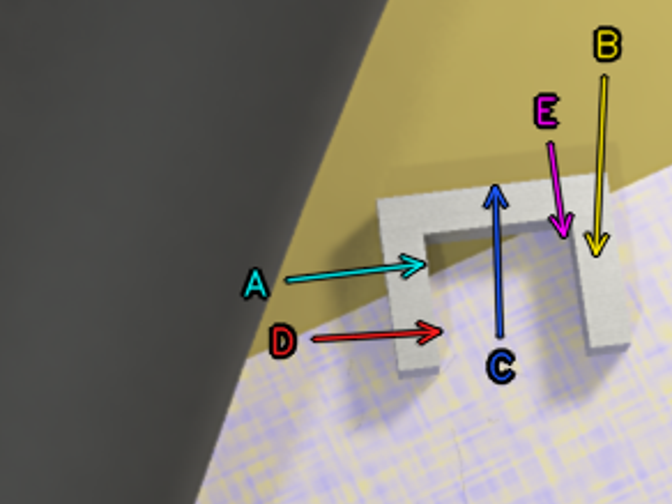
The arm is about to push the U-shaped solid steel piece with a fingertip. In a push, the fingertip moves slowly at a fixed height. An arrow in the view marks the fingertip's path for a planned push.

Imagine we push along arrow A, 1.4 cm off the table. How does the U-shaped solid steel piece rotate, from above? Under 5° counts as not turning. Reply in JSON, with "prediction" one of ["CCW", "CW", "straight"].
{"prediction": "straight"}

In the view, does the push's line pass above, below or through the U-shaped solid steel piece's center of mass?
Through it

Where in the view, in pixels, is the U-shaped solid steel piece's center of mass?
(499, 256)

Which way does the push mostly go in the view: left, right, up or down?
right
